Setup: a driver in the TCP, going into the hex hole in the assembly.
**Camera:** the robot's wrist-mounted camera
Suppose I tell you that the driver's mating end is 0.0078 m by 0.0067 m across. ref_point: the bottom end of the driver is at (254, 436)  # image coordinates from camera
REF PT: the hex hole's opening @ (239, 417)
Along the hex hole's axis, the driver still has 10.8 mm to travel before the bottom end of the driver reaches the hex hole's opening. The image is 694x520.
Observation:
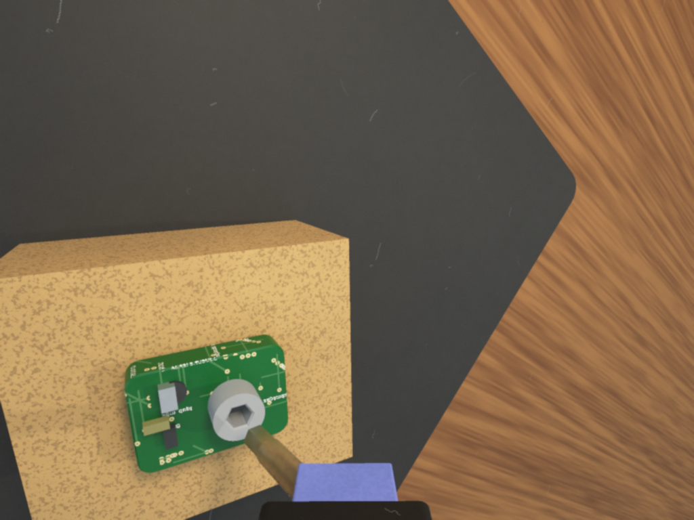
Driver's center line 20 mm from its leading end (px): (286, 469)
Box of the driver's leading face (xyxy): [244, 426, 264, 446]
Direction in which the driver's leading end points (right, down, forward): [-0.60, -0.12, 0.79]
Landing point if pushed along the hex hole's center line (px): (246, 417)
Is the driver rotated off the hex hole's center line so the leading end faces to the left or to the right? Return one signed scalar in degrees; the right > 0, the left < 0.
-11
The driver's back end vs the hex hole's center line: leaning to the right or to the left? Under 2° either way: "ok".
Right
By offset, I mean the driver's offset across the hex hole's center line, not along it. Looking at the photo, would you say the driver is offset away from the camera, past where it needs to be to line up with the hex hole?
Yes
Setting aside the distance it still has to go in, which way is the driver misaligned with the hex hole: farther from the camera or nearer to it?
Farther
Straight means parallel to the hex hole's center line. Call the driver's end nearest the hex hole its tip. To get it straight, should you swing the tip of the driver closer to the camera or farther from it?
closer
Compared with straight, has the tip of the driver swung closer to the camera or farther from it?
farther
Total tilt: 11°
